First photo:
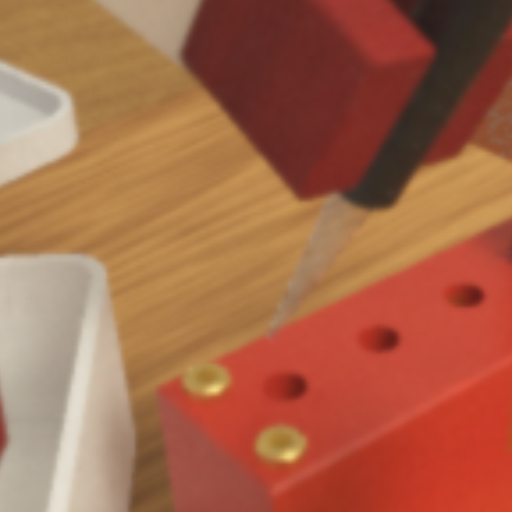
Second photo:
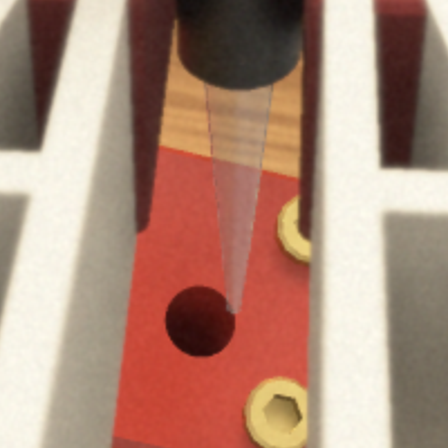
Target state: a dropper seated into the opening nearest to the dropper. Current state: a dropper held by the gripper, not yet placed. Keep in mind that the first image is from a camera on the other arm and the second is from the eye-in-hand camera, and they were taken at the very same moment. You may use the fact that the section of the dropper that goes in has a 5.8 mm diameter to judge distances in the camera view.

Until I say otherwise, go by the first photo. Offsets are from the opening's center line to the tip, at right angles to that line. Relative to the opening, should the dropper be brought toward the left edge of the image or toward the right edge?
It should be brought toward the right edge.
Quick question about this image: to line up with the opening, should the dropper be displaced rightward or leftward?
It should be displaced rightward.
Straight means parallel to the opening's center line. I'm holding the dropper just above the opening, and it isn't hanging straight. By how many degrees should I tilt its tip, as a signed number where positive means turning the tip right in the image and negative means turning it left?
24°
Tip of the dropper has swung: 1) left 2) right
1
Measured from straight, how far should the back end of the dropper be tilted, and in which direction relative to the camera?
13°, away from the camera
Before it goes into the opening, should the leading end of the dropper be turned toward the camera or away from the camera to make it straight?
toward
